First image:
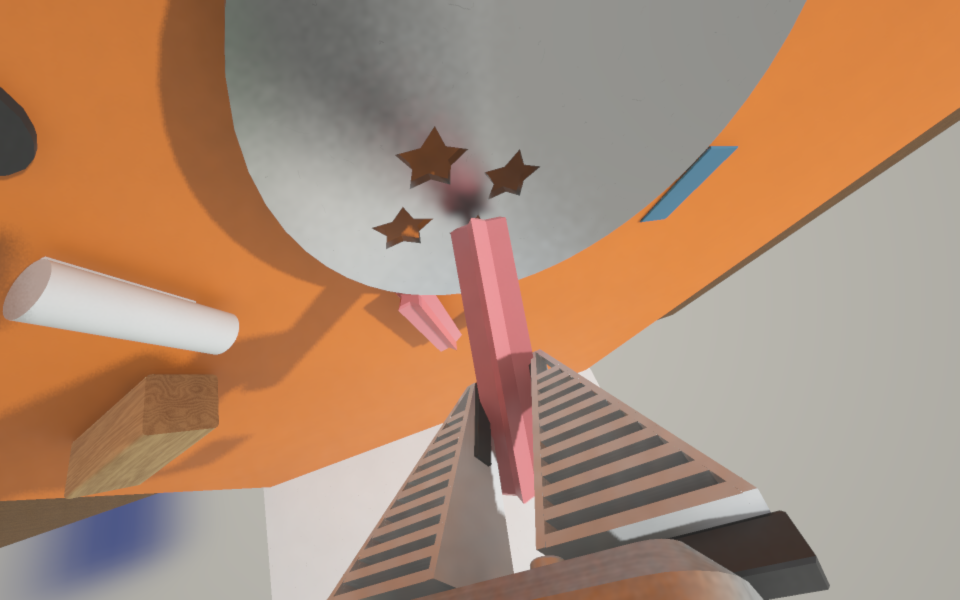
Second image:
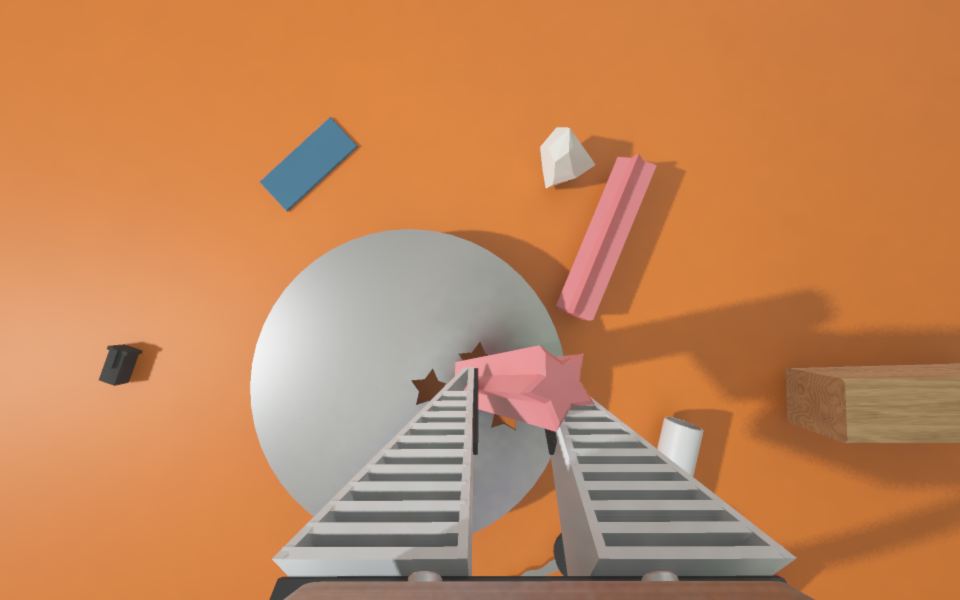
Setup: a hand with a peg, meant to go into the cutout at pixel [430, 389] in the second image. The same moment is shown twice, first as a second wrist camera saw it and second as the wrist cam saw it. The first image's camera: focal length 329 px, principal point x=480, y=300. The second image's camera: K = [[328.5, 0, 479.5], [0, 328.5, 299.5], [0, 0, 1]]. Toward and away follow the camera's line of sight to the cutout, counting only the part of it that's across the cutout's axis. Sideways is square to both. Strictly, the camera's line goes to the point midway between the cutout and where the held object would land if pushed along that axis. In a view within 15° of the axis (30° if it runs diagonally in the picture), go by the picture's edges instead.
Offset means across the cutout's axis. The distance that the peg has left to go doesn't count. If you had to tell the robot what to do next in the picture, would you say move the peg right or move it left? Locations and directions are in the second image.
I'd say move it left.
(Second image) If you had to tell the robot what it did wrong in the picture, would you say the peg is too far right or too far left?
I'd say it's too far right.
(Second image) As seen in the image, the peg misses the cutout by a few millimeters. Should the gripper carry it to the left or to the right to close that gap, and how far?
To the left, 17.1 mm
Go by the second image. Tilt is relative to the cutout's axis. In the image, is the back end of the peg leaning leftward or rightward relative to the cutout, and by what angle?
Rightward, 18°
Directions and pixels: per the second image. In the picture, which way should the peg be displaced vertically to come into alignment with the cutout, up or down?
Down
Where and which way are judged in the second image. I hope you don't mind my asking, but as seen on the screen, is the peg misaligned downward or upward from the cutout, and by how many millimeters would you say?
Upward, 4.7 mm
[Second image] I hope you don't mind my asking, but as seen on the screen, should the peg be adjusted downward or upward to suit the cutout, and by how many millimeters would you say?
Downward, 4.7 mm
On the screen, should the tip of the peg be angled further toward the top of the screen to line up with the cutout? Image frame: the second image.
Yes
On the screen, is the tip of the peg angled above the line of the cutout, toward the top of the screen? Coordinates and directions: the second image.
No
